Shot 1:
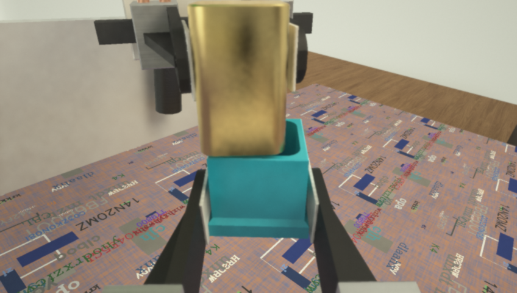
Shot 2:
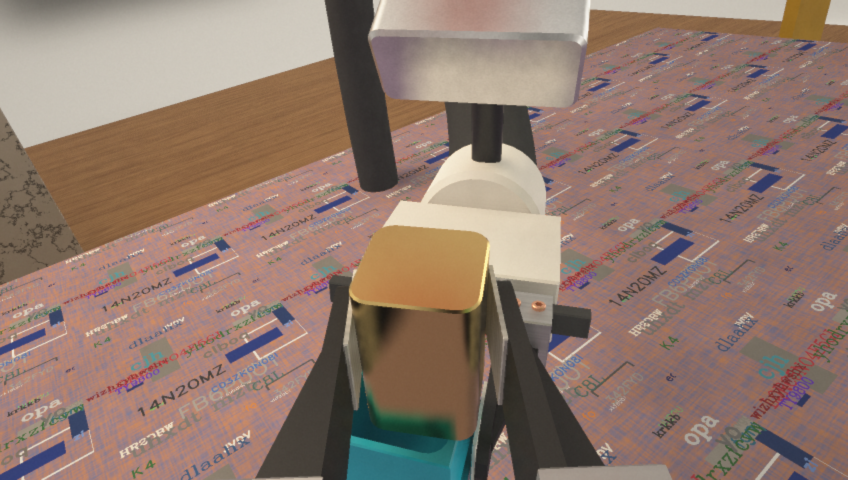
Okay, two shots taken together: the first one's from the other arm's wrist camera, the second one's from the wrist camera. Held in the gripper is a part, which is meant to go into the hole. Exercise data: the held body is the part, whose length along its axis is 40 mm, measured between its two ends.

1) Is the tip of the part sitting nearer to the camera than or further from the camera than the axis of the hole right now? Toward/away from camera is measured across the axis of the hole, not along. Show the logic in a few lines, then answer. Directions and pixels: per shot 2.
Shot 2: tip at x=429, y=390, hole at x=404, y=398
Shot 1: tip at x=242, y=138, hole at x=259, y=135
Let g be the gap along the axis, d the offset away from shot 2's camera, and s the offset to the right in shot 2
s ≈ 6.0 mm
In shot 2 it looks 1.3 mm out along the axis: 0.63 g + 0.78 d - 0.03 s = 1.3
In shot 1 it looks -0.8 mm out along the axis: 0.89 g - 0.43 d - 0.13 s = -0.8
Solving: g = 0.6 mm, d = 1.4 mm
=> further

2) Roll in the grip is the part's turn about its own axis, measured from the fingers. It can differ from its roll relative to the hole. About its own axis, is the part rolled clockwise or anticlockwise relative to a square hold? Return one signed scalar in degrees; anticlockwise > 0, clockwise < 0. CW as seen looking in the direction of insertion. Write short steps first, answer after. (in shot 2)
Across its tip, its midline runs from x=380, y=384 to x=478, y=397
Square in the fingers, that would run from x=379, y=392 to x=478, y=388
So it's rolled about 12° clockwise
=> -12

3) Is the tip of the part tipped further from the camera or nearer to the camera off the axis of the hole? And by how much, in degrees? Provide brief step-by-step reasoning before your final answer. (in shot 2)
If it were straight, the part would be seen about 40° from end-on
It's seen about 37° from end-on
Its tail end leans 40 - 37 = 3° nearer to the camera, so its tip points further from the camera
=> further, 3 degrees

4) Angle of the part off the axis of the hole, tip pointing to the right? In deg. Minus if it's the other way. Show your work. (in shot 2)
Tip at x=429, y=390
30 mm back along its center line: x=424, y=299
If it were straight, that would be at x=426, y=295
The difference has a component of 1.9 px to the left
At about 4.81 px/mm, that's 1.9 / 4.81 = 0.4 mm
Its tail end leans asin(0.4 / 30) = 1° that way, so its tip points to the right
=> +1

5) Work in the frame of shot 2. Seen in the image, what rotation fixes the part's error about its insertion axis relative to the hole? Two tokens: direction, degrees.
clockwise 5

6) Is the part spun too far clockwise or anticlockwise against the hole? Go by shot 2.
anticlockwise

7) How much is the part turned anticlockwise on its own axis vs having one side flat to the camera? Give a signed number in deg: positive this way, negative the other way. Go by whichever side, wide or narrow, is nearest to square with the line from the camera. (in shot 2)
-13
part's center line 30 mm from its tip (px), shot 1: x=240, y=40
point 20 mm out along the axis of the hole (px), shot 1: x=259, y=75
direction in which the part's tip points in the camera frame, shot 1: [0.00, 0.90, 0.44]
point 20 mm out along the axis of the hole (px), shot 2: x=400, y=338
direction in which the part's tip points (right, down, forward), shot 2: [0.04, 0.80, 0.60]
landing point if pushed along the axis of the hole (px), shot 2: x=429, y=392
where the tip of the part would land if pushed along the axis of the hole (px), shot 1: x=242, y=140

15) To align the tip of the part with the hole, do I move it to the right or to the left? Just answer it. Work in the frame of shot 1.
right
